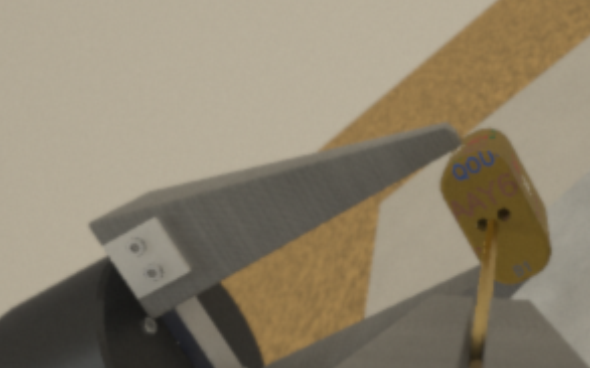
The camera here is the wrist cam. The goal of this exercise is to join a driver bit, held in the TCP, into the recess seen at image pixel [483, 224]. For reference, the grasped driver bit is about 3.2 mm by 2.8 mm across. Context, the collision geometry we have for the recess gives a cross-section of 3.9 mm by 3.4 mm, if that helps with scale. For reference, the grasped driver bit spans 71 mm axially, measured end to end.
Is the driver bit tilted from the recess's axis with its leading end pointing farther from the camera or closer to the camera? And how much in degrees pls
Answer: 0°
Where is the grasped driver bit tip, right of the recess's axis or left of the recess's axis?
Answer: right
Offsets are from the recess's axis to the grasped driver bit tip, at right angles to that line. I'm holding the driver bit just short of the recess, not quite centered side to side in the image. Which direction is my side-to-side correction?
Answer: Leftward.
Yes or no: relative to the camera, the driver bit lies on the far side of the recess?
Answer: No
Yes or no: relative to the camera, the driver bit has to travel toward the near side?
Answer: No
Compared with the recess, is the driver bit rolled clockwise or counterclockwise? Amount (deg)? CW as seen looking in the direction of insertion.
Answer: Hard to tell from this view: somewhere between 23° clockwise and 17° counterclockwise. I'd look again from closer, or from another side.
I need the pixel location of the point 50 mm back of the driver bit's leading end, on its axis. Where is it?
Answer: [483, 308]
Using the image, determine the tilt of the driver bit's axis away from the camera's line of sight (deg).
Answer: 19°
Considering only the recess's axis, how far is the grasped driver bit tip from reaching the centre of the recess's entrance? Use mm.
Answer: 1.1 mm
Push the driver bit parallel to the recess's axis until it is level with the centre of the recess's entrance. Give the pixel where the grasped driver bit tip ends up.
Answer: [492, 222]
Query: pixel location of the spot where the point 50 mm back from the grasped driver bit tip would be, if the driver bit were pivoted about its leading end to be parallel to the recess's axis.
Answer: [483, 308]
